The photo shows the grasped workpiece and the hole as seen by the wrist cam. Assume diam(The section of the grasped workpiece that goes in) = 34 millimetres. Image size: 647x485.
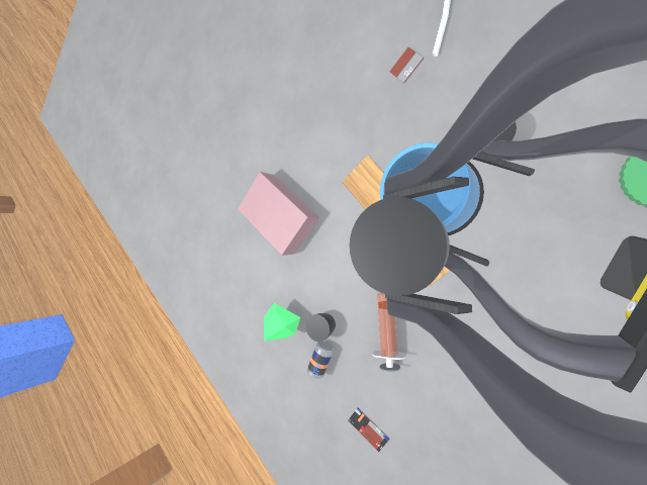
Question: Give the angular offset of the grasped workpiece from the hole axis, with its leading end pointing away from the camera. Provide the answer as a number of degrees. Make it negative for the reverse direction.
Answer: 4.3
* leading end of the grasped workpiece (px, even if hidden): [411, 244]
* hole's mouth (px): [421, 188]
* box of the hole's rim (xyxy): [383, 147, 463, 228]
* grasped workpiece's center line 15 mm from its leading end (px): [401, 245]
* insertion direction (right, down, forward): [0.56, 0.00, 0.83]
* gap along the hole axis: 5.1 mm
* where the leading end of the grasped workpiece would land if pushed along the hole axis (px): [415, 244]
